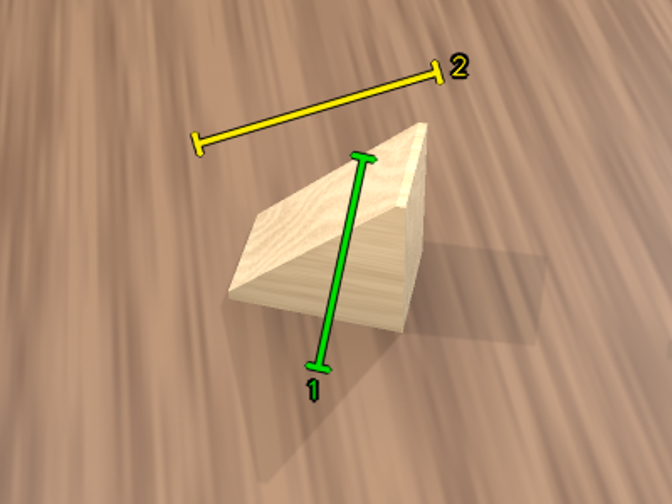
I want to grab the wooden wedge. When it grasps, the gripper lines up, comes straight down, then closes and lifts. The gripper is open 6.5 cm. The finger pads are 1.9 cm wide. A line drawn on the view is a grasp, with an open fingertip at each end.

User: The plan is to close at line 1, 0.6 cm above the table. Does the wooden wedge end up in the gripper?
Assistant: Yes
